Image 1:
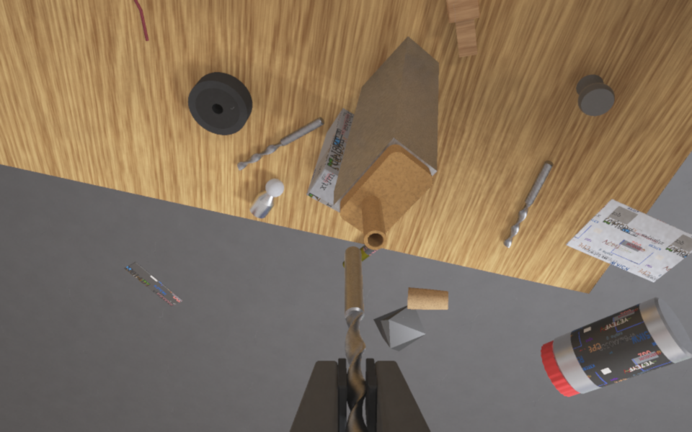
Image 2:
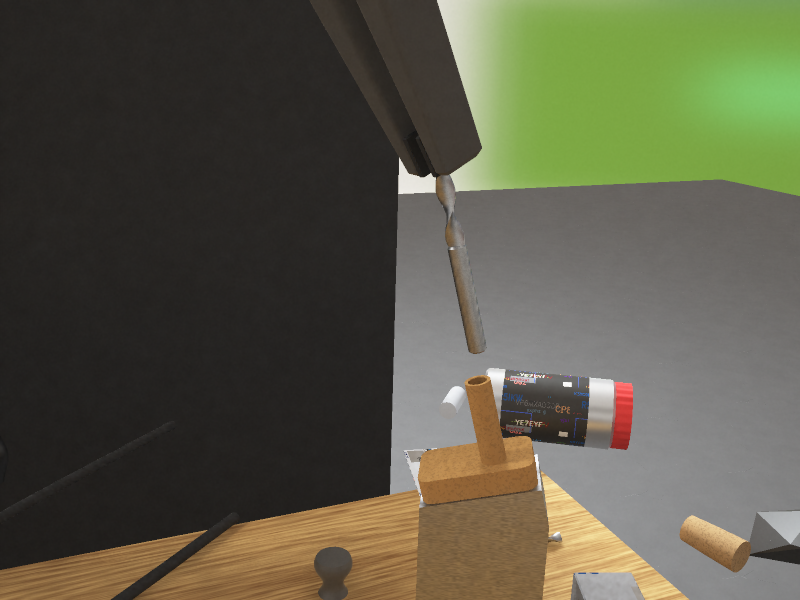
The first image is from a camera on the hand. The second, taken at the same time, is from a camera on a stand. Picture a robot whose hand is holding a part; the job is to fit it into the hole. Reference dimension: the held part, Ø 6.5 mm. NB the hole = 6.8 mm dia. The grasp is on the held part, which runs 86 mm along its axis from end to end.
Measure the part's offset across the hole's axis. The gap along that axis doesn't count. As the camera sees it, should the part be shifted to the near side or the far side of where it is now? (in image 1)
the far side

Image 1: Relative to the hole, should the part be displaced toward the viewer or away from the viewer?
Away from the viewer

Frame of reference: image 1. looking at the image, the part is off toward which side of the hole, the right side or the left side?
the left side
